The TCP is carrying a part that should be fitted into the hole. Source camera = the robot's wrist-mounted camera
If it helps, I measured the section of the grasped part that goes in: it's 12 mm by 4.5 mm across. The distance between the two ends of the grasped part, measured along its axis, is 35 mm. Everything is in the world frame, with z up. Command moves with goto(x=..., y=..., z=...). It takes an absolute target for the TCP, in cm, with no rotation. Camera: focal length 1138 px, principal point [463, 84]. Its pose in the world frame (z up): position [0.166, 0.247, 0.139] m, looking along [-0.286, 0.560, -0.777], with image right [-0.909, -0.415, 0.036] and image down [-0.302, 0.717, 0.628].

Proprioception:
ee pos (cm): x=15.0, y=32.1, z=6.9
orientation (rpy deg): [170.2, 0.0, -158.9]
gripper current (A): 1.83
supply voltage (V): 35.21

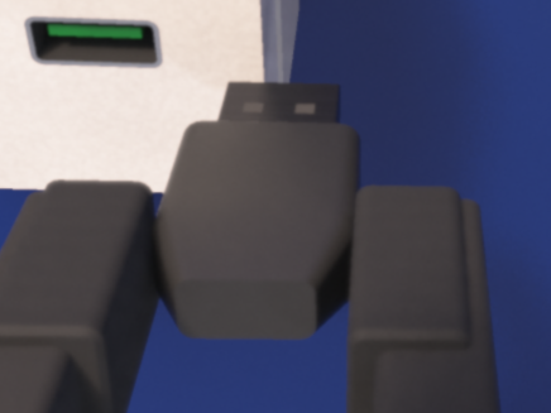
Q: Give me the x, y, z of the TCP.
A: x=15.0, y=32.1, z=6.9
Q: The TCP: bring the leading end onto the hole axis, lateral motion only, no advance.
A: goto(x=17.1, y=32.4, z=6.9)
